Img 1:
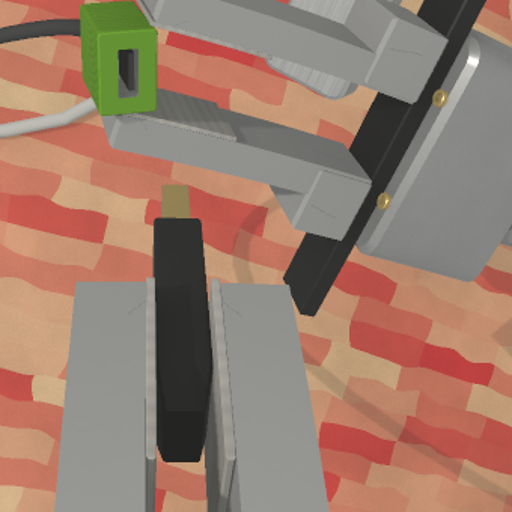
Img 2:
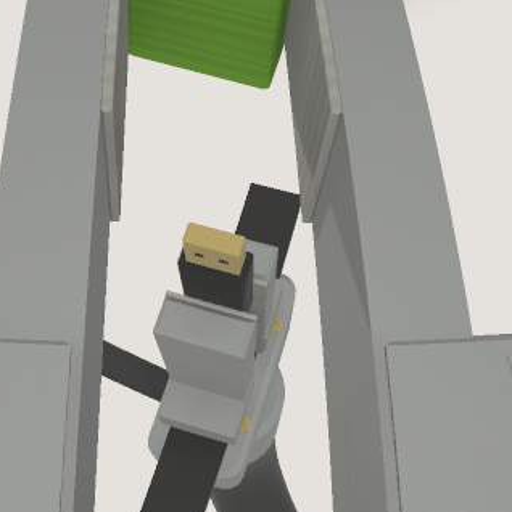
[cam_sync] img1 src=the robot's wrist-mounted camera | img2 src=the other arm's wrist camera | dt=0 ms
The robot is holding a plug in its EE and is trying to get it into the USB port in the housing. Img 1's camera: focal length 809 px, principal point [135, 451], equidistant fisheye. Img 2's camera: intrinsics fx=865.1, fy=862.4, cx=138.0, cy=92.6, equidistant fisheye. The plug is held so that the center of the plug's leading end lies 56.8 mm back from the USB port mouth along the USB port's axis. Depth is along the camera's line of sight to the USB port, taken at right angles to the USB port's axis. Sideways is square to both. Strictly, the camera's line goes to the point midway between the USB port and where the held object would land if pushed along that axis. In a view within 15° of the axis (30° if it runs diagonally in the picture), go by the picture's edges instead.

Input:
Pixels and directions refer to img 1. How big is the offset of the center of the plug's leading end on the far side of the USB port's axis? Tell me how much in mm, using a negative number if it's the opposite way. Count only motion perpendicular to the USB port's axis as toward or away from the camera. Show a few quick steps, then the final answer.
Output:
Img 1: tip at [174, 212], USB port at [128, 73]
Img 2: tip at [213, 238], USB port at [209, 43]
Let g be the gap along the axis, d the offset away from img 1's camera, and s the offset to the right in img 1
s ≈ -5.5 mm
In img 1 it looks 24.9 mm out along the axis: 0.42 g + 0.91 d + 0.03 s = 24.9
In img 2 it looks 38.9 mm out along the axis: 0.73 g + 0.43 d + 0.53 s = 38.9
Solving: g = 56.4 mm, d = 1.5 mm
=> 1.5
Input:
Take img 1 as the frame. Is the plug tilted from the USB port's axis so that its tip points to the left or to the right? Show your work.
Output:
Tip at [174, 212]
50 mm back along its center line: [182, 432]
If it were straight, that would be at [272, 414]
The difference has a component of 87.4 px to the left
At about 7.67 px/mm, that's 87.4 / 7.67 = 11.4 mm
Its back end leans asin(11.4 / 50) = 13° that way, so its tip points to the right
=> Right
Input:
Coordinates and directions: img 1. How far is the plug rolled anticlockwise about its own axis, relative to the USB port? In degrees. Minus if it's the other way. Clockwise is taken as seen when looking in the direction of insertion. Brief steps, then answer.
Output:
Across its tip, its midline runs from [161, 212] to [187, 213]
Matched to the USB port, that would run from [161, 212] to [187, 213]
So it's rolled about 0°
=> 0
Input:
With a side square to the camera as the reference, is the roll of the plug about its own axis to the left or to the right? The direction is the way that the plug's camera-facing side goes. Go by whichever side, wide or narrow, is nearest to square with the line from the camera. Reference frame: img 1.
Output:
Right
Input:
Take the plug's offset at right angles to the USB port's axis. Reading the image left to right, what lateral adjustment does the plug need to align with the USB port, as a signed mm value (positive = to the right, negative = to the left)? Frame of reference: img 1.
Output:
+5.5 mm
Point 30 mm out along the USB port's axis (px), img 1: [161, 127]
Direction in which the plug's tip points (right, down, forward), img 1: [0.01, -0.78, 0.63]
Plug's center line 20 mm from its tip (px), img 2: [216, 271]
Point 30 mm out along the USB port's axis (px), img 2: [198, 168]
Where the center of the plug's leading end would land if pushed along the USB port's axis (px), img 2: [240, 29]
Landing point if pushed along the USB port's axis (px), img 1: [109, 88]
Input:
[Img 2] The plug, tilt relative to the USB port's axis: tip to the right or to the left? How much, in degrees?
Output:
5 degrees left
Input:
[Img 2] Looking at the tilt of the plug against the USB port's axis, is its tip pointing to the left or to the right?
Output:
Left
